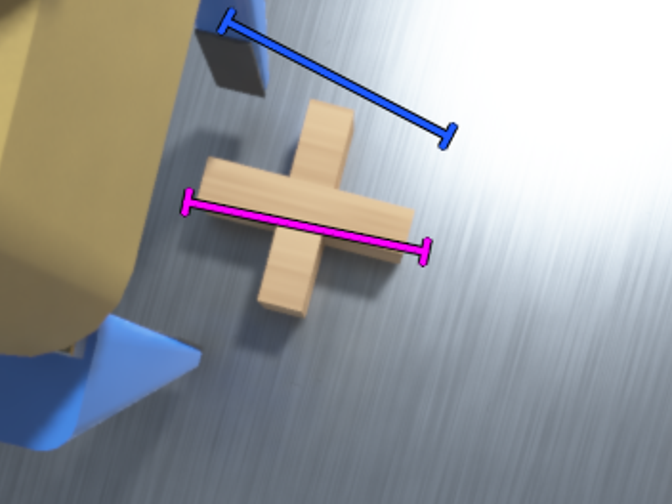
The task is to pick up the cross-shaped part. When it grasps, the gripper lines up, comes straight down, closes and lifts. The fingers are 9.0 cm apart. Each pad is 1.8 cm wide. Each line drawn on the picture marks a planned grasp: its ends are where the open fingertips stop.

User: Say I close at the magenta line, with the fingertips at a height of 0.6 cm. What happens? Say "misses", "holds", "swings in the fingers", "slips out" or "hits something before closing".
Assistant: holds
